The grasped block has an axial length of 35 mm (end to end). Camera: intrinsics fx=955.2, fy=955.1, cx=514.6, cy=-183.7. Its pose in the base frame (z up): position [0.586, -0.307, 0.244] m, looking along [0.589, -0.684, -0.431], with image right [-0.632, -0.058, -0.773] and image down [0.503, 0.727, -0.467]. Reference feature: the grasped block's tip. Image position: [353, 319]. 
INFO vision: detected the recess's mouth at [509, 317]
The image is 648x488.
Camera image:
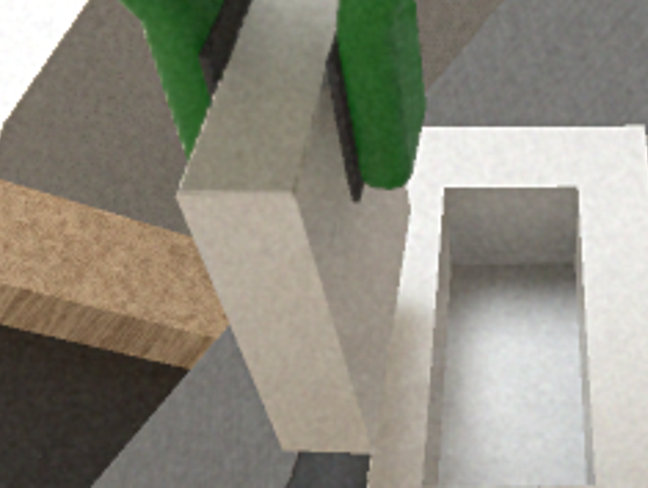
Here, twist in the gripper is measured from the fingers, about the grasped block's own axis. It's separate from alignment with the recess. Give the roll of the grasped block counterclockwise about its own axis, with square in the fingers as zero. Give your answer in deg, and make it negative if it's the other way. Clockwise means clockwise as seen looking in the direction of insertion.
2
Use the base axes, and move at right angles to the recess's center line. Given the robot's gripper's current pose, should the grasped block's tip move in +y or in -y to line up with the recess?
-y
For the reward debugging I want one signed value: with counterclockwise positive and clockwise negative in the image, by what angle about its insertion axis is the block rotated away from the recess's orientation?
-3°
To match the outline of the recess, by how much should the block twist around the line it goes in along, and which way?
Anticlockwise, 3°.
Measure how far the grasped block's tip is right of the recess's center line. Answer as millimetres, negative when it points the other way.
-14.7
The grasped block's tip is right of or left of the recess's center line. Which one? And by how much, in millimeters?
Left, 14.7 mm
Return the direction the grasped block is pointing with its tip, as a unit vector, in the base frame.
[0.71, 0.21, -0.67]
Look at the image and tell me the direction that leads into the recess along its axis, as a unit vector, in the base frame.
[0.74, 0.21, -0.64]
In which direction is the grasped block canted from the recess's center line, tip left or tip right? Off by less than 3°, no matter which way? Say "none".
none
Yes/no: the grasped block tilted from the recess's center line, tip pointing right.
Yes
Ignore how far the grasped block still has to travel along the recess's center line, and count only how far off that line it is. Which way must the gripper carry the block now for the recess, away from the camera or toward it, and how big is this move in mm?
Away from the camera, 2.4 mm.
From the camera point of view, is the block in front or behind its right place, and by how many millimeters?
In front, 2.4 mm
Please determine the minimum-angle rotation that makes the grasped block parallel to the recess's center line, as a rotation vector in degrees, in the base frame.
[0, -2, 0]
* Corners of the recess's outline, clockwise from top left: [443, 187], [578, 186], [595, 485], [422, 486]
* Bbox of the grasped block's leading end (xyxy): [283, 209, 411, 454]
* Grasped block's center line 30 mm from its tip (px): [293, 103]
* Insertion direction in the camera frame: [0.01, 0.82, 0.57]
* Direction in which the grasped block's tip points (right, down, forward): [0.05, 0.82, 0.57]
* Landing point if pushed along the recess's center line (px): [364, 370]
